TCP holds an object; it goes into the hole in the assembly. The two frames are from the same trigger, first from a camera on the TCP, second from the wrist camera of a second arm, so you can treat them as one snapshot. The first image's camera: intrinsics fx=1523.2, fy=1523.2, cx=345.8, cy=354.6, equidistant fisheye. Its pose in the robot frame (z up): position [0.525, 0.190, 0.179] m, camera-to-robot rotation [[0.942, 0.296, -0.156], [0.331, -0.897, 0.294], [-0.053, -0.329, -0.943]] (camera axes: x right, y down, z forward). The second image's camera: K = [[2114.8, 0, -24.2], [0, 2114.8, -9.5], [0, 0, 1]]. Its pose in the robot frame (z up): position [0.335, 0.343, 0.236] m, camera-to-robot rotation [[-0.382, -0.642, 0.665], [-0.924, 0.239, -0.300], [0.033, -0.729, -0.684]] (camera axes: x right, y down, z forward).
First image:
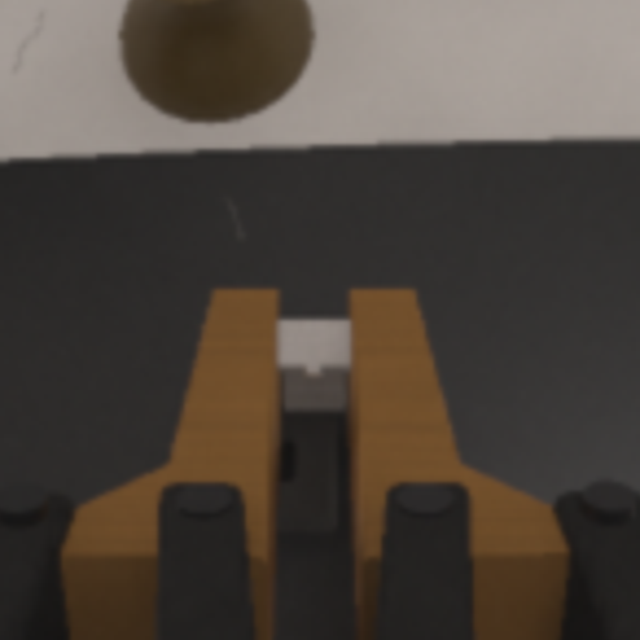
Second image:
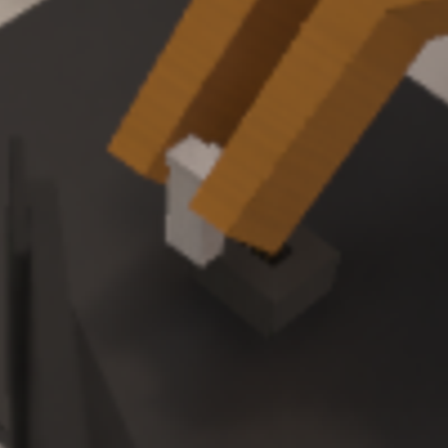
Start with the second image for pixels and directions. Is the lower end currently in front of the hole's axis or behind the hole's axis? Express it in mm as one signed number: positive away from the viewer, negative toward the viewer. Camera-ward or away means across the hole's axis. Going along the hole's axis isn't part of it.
-3.1

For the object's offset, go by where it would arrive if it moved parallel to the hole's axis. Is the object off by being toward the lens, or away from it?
Toward the lens, 3.1 mm.

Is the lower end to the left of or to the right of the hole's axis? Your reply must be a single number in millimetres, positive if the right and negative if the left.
-9.5

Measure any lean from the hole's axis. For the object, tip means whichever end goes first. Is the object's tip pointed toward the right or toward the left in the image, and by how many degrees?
Toward the right, 3°

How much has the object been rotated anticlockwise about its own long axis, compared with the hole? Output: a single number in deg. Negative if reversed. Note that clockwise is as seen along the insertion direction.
0
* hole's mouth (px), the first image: (262, 461)
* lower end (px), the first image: (314, 392)
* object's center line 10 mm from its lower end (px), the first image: (314, 364)
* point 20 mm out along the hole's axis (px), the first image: (242, 410)
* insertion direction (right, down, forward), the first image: [0.05, 0.33, 0.94]
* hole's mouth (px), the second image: (264, 244)
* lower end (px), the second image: (193, 246)
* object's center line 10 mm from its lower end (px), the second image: (197, 195)
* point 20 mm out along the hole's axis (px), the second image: (283, 145)
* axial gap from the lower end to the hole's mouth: 0.4 mm
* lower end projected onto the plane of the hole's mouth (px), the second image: (193, 248)
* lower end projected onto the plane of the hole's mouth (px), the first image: (314, 393)

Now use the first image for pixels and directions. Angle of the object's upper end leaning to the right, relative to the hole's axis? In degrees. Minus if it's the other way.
4
